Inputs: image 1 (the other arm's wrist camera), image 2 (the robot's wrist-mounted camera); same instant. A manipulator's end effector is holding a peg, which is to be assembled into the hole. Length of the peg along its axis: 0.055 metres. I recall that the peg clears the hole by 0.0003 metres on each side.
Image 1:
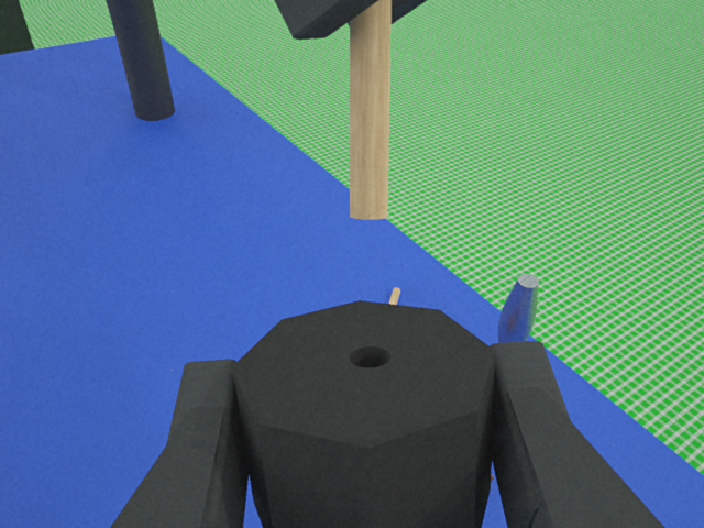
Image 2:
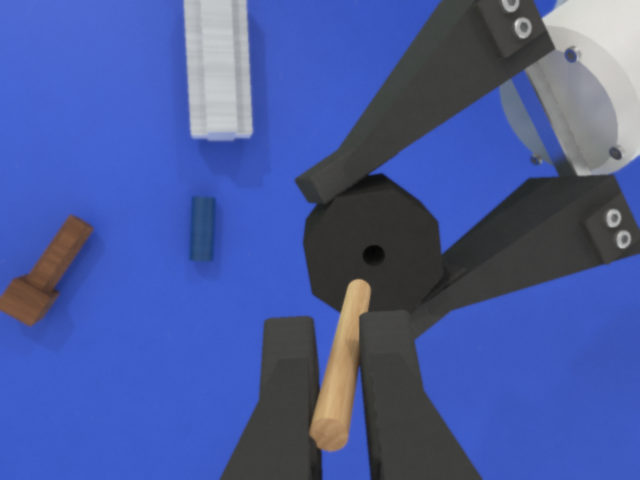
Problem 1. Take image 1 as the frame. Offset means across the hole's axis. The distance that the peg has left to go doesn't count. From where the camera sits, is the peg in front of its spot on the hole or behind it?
behind
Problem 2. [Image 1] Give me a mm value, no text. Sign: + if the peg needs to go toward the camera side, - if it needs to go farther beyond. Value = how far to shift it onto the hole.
6.0
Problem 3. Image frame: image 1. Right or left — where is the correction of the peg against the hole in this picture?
Left
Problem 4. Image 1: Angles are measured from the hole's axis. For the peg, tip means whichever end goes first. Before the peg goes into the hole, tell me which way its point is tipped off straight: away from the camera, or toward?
Toward
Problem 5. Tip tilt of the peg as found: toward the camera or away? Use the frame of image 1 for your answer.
As found, the tip is tilted 8° toward the camera.
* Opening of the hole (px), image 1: (369, 356)
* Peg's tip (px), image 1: (368, 216)
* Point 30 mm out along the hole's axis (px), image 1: (359, 169)
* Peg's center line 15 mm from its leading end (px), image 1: (369, 115)
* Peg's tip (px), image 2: (359, 290)
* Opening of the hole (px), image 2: (373, 255)
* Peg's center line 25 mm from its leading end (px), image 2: (349, 337)
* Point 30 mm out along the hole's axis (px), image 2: (386, 295)
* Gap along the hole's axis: 2.13 cm
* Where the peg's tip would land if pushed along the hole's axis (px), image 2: (353, 262)
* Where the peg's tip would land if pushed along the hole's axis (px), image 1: (375, 338)
